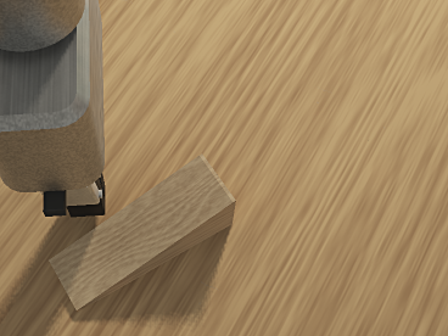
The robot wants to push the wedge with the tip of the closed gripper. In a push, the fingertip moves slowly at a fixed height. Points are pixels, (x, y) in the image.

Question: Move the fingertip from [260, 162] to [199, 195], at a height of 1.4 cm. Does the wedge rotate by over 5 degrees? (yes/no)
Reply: no
